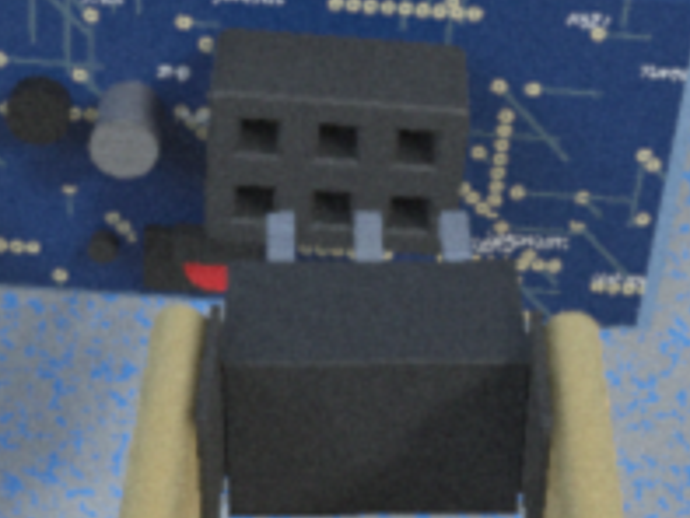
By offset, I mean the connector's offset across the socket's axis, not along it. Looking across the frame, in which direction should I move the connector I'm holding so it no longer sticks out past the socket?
To the left.

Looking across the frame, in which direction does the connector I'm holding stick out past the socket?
To the right.

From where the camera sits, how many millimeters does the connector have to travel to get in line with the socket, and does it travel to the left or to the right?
3.4 mm, to the left

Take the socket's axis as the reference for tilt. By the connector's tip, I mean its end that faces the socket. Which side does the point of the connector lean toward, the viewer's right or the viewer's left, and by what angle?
The viewer's left, 2°

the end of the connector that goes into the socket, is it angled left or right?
left

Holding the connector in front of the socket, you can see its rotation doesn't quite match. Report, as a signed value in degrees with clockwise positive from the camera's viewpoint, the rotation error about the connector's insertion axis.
-4 degrees

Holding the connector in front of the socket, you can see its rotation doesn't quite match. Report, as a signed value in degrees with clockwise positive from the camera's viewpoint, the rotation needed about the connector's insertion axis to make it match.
+4 degrees

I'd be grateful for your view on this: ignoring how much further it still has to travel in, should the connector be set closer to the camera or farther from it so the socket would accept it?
farther

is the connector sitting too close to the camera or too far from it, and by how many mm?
too close to the camera, 1.2 mm

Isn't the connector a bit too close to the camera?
Yes
